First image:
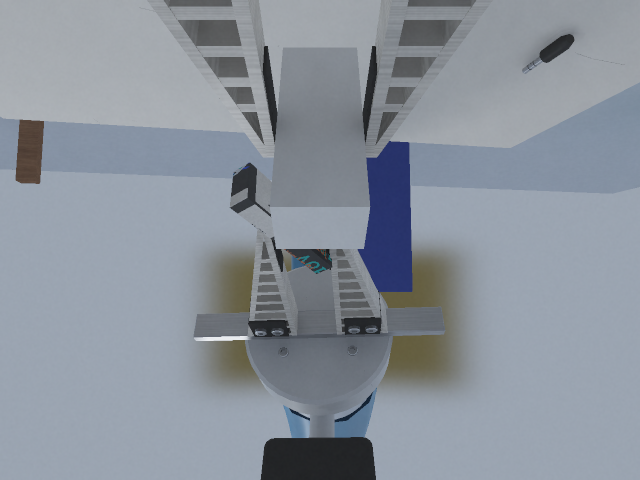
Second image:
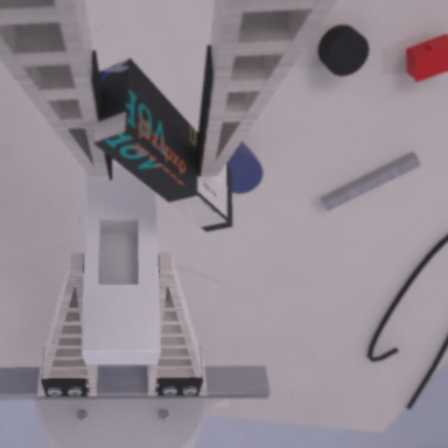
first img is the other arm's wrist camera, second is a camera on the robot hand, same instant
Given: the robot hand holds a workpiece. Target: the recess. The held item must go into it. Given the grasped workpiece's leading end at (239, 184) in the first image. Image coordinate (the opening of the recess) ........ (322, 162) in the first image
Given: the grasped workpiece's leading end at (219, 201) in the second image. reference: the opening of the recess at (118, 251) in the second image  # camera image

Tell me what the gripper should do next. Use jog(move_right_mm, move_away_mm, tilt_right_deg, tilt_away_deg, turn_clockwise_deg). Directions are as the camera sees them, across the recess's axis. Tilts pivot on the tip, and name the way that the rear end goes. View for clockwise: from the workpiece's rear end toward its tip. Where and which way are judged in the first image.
jog(24.1, -10.0, -34, 7, -4)
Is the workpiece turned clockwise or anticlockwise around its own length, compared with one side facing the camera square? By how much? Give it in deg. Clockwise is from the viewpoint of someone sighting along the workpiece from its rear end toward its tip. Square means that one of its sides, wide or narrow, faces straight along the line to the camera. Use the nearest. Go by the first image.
36° anticlockwise
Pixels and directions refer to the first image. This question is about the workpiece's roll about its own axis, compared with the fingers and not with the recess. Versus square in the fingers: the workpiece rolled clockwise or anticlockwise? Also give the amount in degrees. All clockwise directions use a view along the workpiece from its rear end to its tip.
4° clockwise
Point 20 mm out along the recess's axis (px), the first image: (322, 209)
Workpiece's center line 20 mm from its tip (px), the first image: (280, 218)
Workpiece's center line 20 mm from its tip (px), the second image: (181, 165)
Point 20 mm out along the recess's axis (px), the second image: (117, 217)
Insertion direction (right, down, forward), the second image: [-0.02, 0.35, 0.94]
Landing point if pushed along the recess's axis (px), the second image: (209, 229)
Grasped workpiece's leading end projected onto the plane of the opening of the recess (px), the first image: (230, 145)
